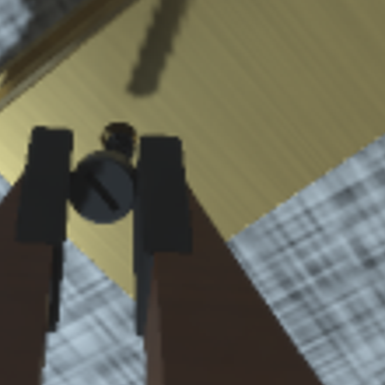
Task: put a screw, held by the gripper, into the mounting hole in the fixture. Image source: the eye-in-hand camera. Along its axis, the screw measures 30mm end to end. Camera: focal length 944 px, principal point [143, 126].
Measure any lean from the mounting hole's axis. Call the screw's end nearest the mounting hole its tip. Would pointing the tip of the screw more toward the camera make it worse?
No
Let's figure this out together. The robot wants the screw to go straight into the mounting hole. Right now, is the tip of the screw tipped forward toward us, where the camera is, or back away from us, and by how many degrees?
Back away from us, 17 degrees.
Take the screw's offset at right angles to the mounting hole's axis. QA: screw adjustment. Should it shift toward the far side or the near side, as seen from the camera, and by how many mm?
Far side, 2.3 mm
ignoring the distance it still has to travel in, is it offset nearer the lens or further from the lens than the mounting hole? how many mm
nearer the lens, 2.3 mm
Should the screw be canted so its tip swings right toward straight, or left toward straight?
Left
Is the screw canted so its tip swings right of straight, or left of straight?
Right
